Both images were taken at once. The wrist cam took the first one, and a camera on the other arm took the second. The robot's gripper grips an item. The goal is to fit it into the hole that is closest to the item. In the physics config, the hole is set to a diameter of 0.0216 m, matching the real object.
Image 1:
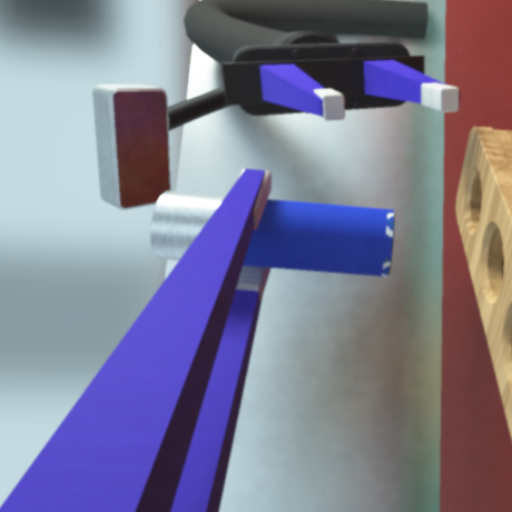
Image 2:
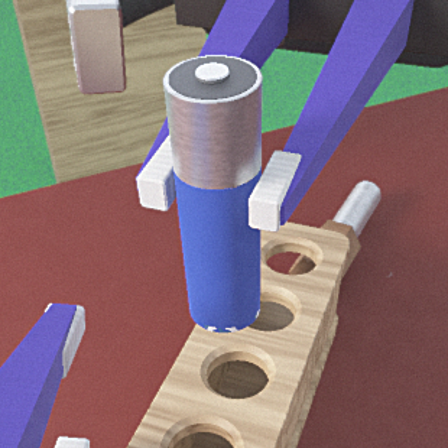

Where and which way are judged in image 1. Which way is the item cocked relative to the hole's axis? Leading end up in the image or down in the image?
down

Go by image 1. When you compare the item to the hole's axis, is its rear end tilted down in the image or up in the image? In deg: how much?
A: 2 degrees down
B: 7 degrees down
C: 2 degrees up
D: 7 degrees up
C

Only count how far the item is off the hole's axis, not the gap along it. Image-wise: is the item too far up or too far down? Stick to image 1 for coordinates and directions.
Too far up

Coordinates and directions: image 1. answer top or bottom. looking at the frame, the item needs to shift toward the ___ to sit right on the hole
bottom

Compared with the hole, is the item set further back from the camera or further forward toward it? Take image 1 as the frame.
Further back

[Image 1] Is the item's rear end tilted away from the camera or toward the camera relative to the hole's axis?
away

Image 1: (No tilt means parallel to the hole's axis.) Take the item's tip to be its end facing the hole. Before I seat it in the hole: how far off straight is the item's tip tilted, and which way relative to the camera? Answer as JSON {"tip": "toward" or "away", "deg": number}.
{"tip": "toward", "deg": 2}
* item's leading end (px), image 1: (391, 243)
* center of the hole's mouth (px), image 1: (491, 262)
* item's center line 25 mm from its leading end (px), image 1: (311, 236)
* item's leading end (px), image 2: (225, 307)
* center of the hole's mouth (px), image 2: (237, 370)
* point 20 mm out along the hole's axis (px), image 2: (237, 328)
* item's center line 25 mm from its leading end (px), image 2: (221, 242)
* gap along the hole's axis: 32 mm
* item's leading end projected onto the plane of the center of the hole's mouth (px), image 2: (226, 377)
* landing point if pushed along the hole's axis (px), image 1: (490, 247)

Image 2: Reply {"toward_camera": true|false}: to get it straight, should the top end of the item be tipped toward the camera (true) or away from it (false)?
{"toward_camera": false}

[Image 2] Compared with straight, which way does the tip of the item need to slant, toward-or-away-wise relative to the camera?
Toward the camera
